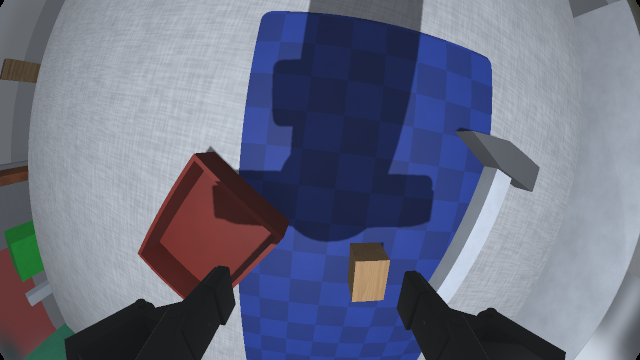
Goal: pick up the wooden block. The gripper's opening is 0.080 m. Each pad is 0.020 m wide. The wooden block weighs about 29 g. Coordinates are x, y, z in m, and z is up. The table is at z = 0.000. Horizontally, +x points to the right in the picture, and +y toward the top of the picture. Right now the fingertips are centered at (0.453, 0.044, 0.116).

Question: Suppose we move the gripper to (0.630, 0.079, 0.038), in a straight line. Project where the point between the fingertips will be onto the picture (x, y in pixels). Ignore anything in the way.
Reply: (504, 185)

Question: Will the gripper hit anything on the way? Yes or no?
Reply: No

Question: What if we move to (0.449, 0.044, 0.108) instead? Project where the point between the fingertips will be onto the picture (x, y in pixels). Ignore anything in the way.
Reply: (307, 284)

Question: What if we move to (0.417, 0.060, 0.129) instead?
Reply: (224, 278)
